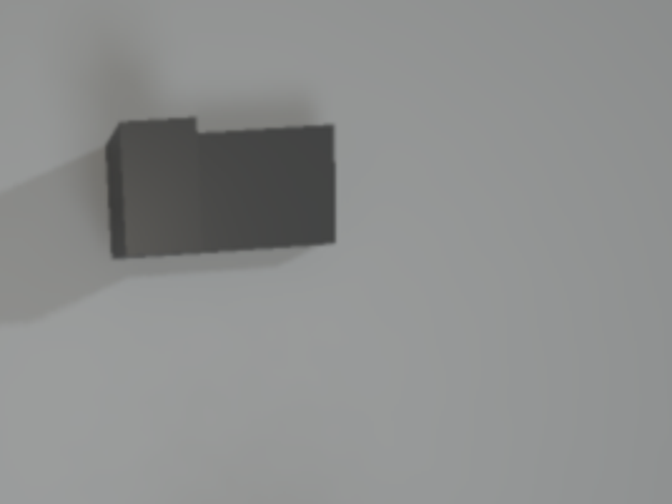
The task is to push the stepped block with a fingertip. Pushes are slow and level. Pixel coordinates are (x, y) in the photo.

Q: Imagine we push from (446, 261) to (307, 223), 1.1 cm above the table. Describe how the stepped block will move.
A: It slides along with almost no turn.
